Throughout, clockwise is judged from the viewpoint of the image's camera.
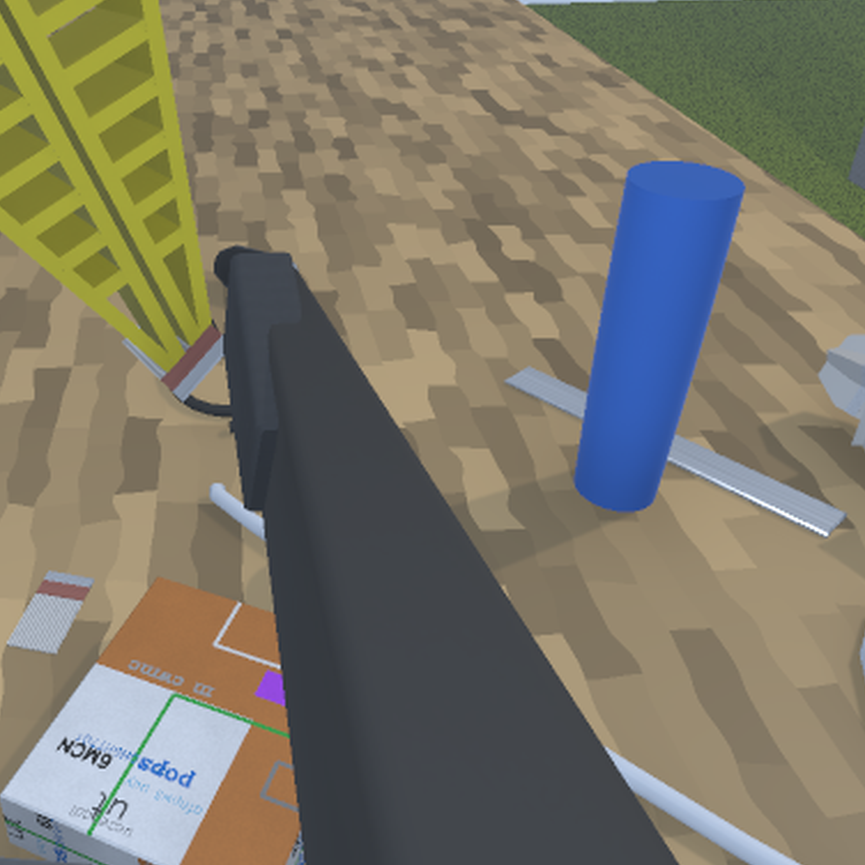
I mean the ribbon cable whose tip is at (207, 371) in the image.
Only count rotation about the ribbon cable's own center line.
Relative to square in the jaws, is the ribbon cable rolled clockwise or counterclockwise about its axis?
Counterclockwise

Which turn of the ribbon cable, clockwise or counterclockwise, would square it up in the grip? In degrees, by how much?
16° clockwise
